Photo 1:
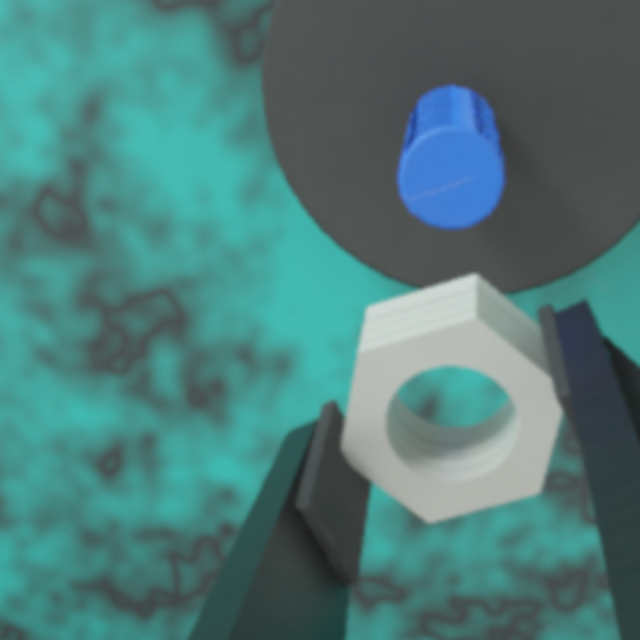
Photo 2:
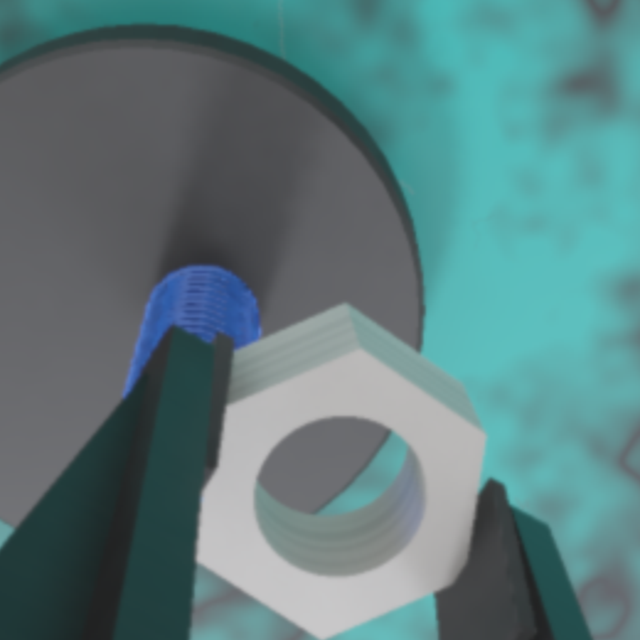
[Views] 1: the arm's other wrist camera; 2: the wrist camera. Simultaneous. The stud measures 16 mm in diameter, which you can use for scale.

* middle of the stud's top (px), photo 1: (451, 179)
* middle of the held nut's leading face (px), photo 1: (453, 373)
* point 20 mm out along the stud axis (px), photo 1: (452, 212)
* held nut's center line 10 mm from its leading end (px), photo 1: (452, 410)
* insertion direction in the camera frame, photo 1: [0.00, -0.35, 0.94]
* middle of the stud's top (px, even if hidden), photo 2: (180, 443)
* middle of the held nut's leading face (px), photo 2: (327, 441)
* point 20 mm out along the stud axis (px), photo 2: (166, 523)
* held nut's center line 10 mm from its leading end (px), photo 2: (336, 481)
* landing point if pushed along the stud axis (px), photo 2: (327, 348)
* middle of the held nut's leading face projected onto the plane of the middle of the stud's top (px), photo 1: (453, 312)

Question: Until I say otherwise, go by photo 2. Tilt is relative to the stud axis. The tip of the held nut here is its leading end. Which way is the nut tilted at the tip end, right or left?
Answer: Left

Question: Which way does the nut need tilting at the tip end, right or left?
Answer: Right

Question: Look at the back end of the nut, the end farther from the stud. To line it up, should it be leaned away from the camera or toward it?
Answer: Away

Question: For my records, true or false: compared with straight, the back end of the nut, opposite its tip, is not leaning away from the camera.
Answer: True

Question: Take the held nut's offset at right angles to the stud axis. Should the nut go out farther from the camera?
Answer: Yes

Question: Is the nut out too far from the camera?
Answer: No

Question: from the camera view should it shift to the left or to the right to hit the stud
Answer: to the left

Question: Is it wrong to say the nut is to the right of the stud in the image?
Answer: No

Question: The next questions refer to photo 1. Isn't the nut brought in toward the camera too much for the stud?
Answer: No

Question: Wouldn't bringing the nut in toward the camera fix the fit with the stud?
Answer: Yes
